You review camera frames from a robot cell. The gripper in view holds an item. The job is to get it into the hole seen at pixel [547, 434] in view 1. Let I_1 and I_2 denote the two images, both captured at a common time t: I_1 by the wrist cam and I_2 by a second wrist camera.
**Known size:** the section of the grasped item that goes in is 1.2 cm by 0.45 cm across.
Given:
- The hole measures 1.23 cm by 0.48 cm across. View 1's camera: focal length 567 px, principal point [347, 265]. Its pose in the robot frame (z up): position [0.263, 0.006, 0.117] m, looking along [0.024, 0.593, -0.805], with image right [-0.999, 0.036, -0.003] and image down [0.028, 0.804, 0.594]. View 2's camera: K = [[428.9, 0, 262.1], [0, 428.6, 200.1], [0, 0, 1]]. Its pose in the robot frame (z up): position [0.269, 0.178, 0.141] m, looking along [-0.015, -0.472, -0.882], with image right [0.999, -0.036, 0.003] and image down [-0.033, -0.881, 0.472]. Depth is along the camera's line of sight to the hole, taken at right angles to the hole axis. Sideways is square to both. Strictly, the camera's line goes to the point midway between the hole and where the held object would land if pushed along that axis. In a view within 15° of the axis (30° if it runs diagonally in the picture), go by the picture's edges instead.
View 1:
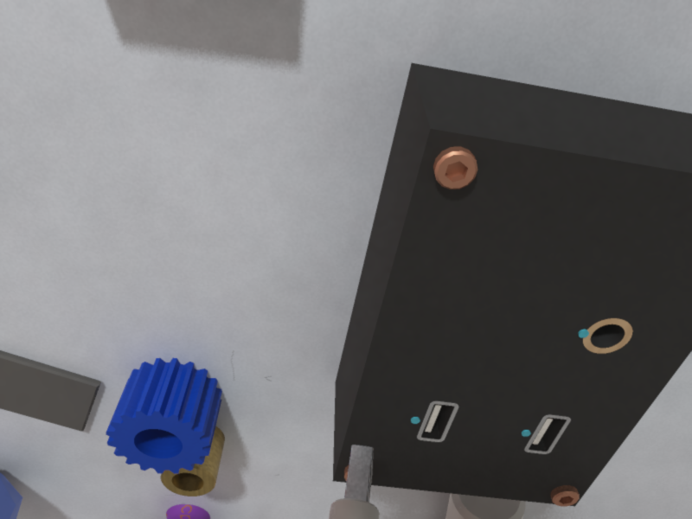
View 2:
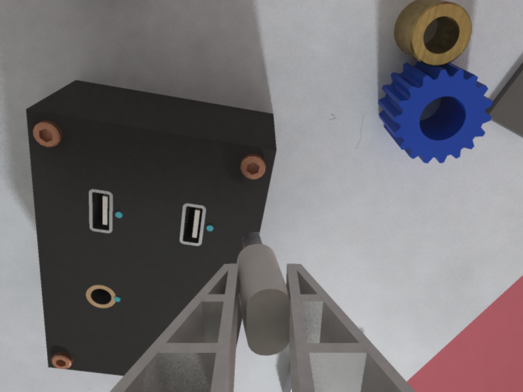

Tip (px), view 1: [362, 458]
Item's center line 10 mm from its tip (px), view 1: [356, 505]
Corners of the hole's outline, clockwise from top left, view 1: [547, 417], [567, 419], [546, 451], [527, 449]
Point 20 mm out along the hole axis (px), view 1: [574, 515]
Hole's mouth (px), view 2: [100, 211]
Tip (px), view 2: [251, 251]
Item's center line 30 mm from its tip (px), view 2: [267, 316]
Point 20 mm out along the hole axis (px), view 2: [74, 251]
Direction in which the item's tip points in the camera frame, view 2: [-0.14, -0.34, 0.93]
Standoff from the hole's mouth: 11.1 mm
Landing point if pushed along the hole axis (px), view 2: [251, 230]
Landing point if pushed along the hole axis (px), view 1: [361, 416]
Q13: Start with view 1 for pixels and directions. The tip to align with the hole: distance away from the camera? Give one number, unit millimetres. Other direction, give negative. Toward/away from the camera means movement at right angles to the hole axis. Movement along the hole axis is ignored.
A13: +16.0
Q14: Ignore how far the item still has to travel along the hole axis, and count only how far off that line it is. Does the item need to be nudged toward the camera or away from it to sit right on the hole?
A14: Away from it
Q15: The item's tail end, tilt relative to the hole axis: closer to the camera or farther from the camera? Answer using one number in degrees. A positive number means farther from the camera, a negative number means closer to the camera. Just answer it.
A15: +6
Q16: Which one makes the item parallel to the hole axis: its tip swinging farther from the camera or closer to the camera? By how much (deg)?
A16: Farther, 6 deg
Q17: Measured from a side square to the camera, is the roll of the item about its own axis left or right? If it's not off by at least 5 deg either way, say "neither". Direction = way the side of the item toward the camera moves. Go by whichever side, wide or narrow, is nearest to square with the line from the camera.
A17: neither
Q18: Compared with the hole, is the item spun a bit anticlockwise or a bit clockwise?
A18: anticlockwise
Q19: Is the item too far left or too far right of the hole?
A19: left
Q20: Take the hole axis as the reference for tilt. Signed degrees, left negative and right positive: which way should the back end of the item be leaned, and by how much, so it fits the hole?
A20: +9°
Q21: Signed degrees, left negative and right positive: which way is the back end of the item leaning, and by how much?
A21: -9°
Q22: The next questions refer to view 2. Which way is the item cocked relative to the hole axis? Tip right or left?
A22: Left
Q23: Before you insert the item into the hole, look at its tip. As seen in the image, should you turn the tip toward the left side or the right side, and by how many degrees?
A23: The right side, 4 degrees
